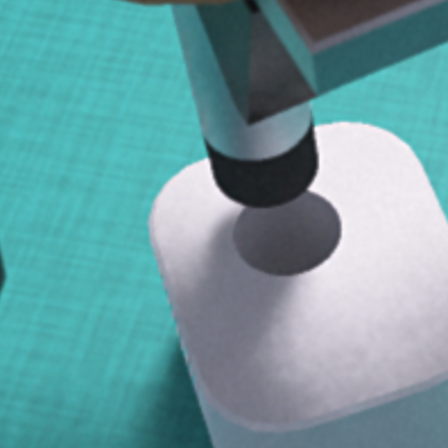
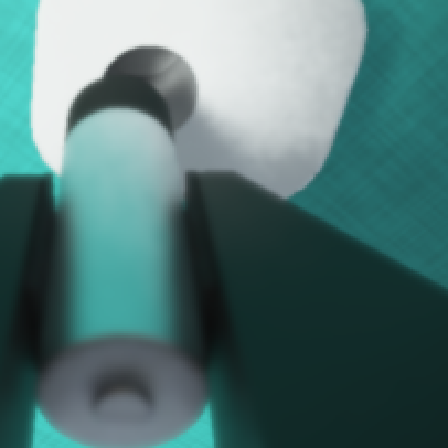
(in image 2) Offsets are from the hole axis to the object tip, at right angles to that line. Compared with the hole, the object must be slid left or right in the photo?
Right
